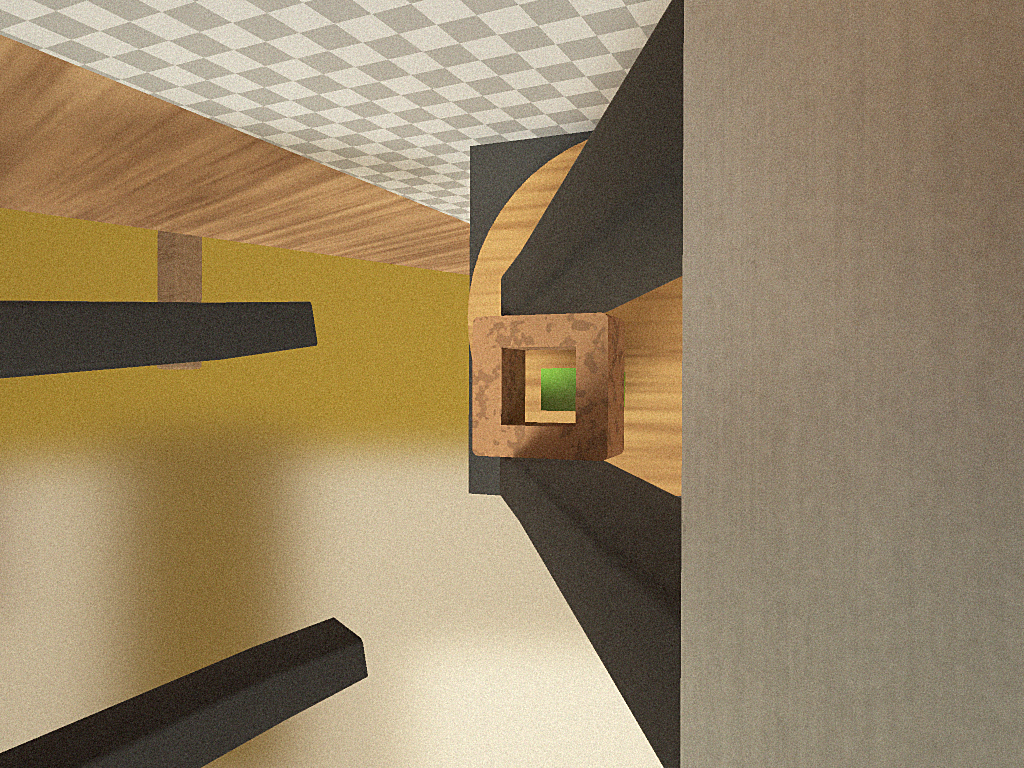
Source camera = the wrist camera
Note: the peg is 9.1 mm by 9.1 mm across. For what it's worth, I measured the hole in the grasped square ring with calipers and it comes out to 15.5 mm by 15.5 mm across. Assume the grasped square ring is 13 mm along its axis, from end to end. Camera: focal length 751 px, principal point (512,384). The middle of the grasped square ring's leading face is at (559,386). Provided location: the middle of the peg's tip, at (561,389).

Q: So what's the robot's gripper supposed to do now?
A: It's lined up and straight, so guide it straight on.
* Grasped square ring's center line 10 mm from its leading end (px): (543,386)
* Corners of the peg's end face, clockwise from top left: (541,368), (581,368), (581,411), (540,410)
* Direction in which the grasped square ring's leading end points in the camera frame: [0.37, 0.00, 0.93]
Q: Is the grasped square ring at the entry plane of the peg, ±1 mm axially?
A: Yes
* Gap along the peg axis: 0.2 mm
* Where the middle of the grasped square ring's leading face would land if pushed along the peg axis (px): (559,386)
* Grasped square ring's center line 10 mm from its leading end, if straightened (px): (543,386)
